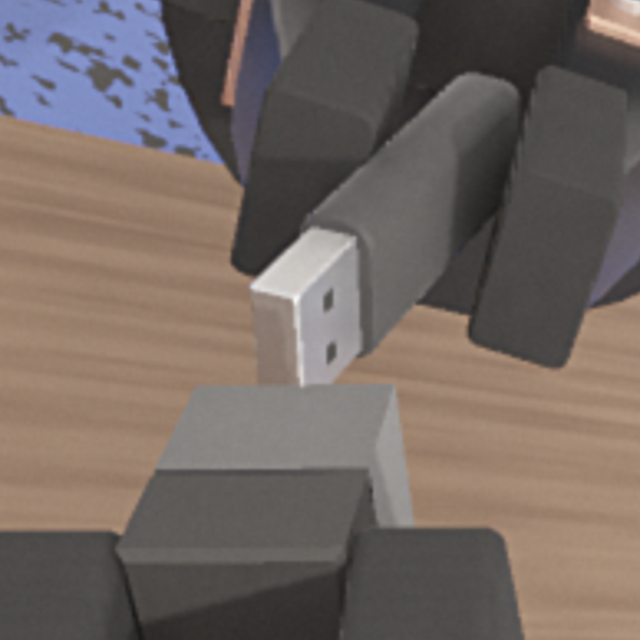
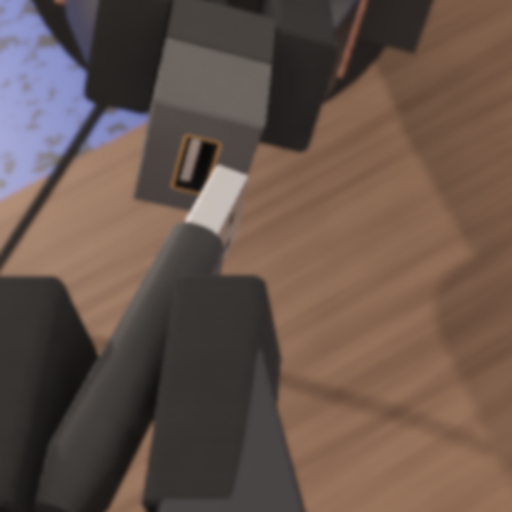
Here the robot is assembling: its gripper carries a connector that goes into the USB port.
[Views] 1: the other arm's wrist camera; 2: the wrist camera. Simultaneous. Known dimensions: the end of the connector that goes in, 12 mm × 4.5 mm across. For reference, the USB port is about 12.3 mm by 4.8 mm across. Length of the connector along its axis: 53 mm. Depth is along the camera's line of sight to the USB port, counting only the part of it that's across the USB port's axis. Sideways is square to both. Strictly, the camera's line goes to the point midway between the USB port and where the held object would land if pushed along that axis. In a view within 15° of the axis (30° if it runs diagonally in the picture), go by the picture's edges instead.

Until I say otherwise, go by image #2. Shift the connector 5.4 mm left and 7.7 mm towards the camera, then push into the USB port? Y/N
No. That move goes the wrong way. Swing the connector's tail end 15 degrees right and 3 degrees away from the camera, pivoting on its tip. Turn it 6 degrees clockwise, as seen from its tail end. Shift the connector 5.4 mm left and 7.7 mm away from the camera. Then push it straight in.
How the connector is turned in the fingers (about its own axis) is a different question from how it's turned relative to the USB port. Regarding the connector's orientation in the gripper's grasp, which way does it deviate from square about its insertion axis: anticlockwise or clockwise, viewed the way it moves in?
Clockwise
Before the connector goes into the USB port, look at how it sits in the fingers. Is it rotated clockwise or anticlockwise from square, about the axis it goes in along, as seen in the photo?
It's rotated clockwise from square.
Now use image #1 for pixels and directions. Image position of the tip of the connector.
(276, 352)
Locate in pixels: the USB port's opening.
(317, 504)
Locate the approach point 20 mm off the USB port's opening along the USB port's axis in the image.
(358, 387)
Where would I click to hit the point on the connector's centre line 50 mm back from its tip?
(490, 131)
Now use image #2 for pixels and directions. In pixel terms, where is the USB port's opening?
(195, 165)
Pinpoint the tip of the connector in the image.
(228, 198)
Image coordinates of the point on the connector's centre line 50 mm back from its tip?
(67, 503)
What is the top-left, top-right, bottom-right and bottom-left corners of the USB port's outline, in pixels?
(187, 135), (219, 143), (203, 193), (173, 187)
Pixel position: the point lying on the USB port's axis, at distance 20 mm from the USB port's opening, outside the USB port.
(179, 272)
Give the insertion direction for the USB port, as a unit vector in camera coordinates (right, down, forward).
[0.00, -0.83, 0.56]
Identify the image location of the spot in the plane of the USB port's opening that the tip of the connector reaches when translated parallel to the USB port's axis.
(236, 137)
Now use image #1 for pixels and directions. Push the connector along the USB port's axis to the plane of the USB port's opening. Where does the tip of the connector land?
(247, 420)
